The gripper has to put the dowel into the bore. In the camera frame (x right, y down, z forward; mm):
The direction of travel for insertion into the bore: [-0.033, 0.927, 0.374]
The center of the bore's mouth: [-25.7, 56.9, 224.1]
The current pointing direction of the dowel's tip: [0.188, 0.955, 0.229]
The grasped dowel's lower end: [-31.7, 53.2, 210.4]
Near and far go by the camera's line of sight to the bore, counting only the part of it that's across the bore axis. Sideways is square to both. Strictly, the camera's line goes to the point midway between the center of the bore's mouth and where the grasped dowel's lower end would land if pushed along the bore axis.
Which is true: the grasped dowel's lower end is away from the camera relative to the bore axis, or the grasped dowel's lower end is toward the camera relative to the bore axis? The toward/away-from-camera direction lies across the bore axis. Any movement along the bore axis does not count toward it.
toward
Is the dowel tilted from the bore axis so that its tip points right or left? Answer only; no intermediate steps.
right
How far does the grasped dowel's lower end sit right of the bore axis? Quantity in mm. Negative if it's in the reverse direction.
-8
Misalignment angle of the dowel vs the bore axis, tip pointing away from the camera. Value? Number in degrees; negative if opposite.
-10.2
